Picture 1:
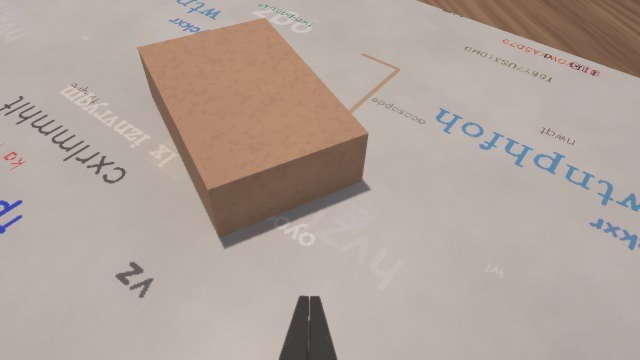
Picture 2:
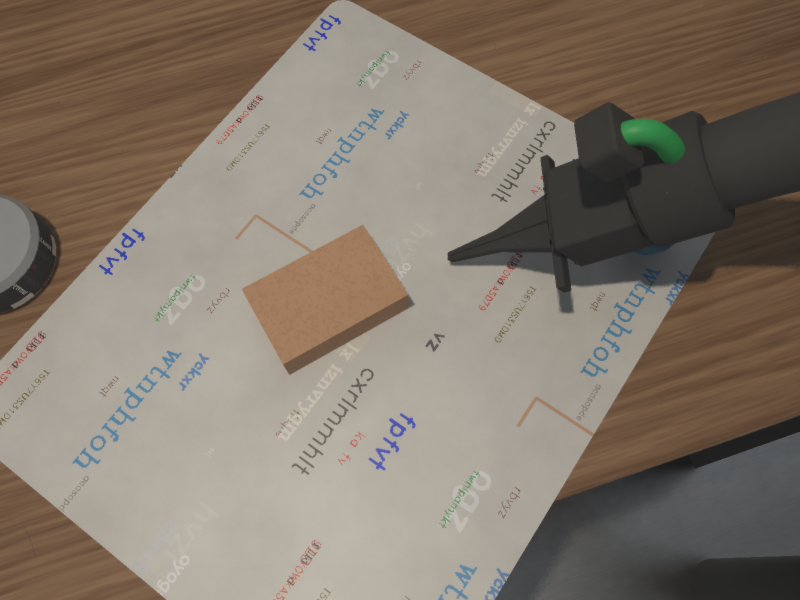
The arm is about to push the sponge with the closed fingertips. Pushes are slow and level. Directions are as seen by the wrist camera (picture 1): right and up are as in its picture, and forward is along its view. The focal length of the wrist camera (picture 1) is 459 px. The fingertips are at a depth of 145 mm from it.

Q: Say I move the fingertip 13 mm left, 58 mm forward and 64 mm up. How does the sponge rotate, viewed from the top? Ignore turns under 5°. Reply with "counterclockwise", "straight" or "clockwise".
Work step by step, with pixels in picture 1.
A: The push goes from (309, 302) to (282, 123).
In picture 1, it goes mostly up.
The center of mass is at (245, 111). Projected to the push's height, it's at (245, 118).
The push's line passes right of the center of mass.
Pushing up, right of the center of mass, turns it counterclockwise.
Answer: counterclockwise
